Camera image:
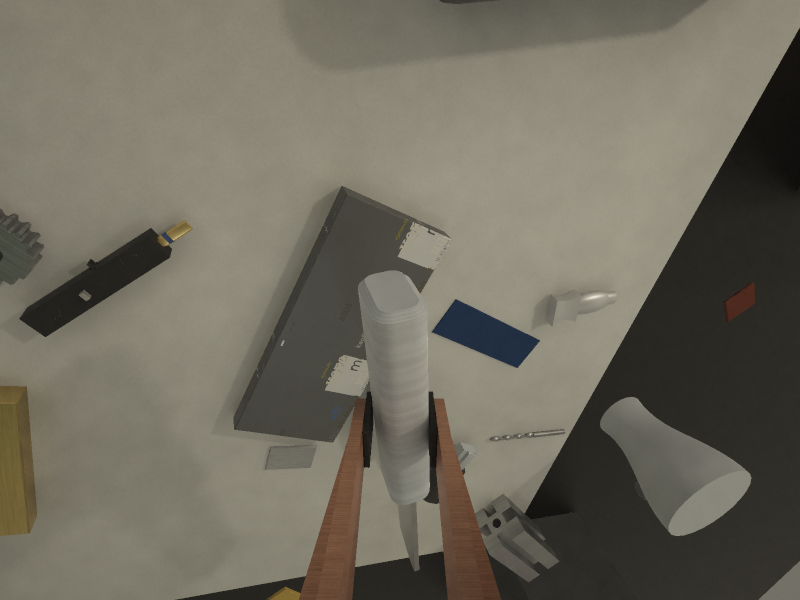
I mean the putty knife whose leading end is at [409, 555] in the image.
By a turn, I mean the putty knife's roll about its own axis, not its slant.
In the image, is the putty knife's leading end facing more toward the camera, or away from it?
Away
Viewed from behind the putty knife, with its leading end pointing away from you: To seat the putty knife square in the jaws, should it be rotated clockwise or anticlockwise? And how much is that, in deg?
Clockwise, 18°
